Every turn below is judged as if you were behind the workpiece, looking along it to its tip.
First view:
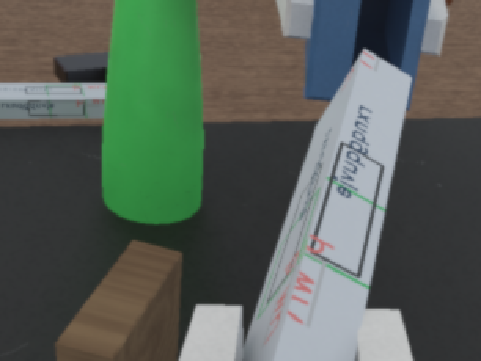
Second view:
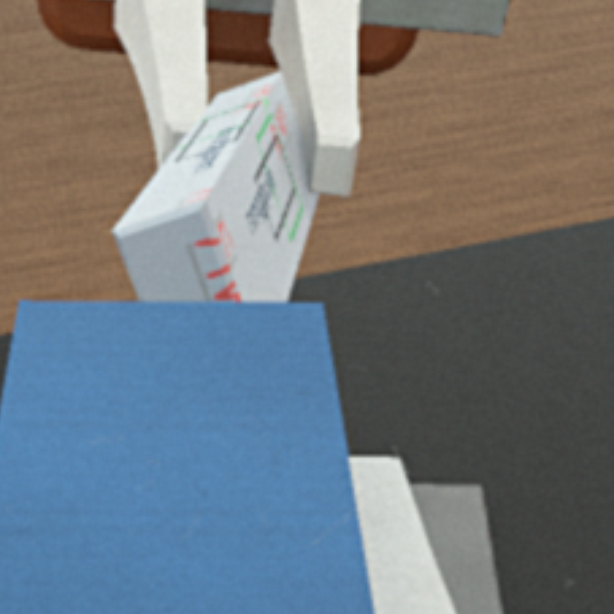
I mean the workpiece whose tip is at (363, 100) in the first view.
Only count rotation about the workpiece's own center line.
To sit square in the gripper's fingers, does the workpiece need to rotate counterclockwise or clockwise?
counterclockwise
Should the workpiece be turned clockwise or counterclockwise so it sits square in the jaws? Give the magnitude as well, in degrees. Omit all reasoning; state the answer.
counterclockwise, 25.9°
